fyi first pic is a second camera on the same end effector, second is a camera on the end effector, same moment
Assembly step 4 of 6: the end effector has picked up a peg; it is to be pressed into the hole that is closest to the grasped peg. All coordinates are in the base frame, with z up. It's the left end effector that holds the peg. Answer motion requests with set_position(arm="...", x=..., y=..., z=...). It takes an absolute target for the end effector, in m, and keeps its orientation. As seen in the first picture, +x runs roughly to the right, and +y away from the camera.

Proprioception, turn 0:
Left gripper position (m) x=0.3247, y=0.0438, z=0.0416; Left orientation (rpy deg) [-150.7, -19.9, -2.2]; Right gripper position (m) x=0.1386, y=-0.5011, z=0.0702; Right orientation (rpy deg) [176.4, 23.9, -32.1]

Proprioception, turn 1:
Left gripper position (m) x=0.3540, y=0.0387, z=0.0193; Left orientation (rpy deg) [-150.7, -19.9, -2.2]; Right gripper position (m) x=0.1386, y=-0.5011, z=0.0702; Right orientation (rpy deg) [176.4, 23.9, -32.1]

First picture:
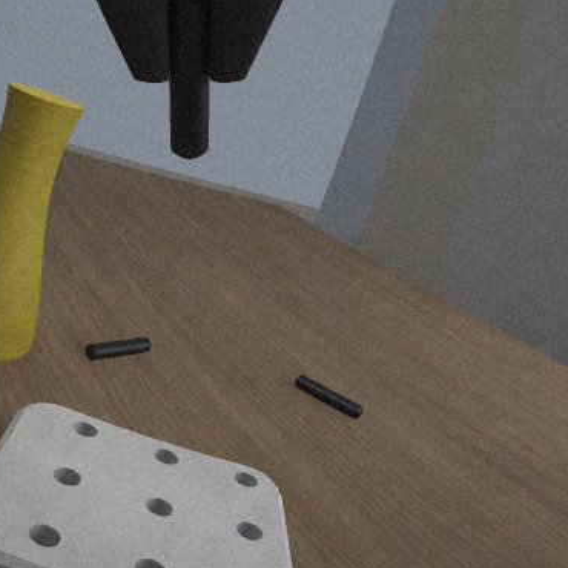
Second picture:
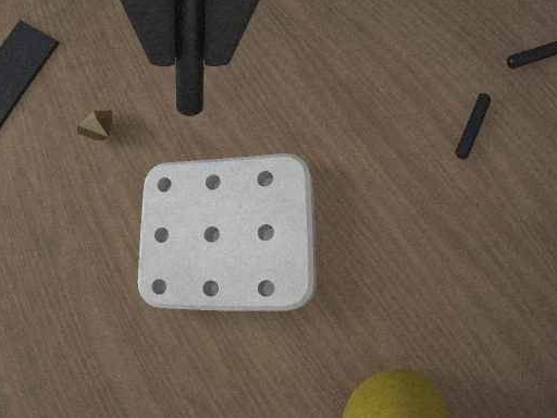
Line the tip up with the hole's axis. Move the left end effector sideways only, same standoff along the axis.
set_position(arm="left", x=0.3517, y=0.0335, z=0.0193)
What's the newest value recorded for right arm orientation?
[176.4, 23.9, -32.1]
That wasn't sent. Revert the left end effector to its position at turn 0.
set_position(arm="left", x=0.3247, y=0.0438, z=0.0416)
